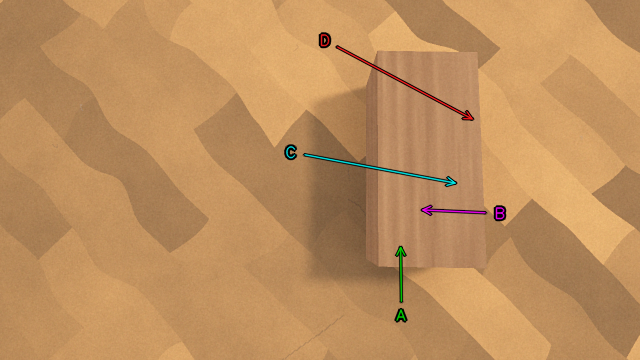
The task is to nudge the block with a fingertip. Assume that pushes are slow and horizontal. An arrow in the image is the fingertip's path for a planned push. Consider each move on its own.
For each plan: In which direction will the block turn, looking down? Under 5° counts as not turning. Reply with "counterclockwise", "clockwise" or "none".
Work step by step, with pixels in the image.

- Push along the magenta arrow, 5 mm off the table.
Center of mass: (417, 163)
Path: (485, 212) to (422, 209)
Looking along the push, its line passes 23 mm left of the center of mass.
Pushing on the left turns it clockwise.
Answer: clockwise

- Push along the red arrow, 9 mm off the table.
Center of mass: (417, 163)
Path: (337, 46) to (472, 118)
Looking along the push, its line passes 44 mm left of the center of mass.
Pushing on the left turns it clockwise.
Answer: clockwise
